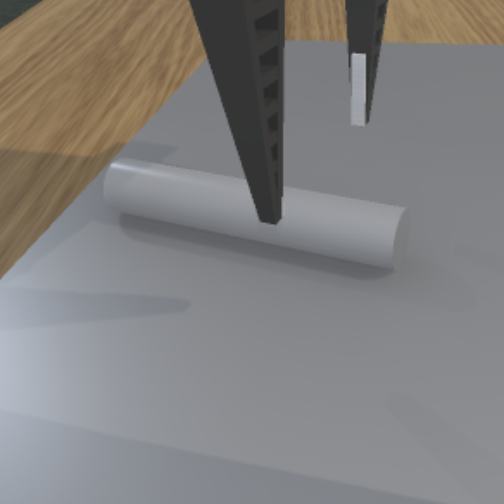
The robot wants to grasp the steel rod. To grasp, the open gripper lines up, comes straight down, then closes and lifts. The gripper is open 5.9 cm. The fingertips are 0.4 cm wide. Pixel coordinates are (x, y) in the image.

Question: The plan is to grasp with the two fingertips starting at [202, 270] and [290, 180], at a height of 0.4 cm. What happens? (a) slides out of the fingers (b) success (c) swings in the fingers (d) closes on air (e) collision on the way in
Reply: b
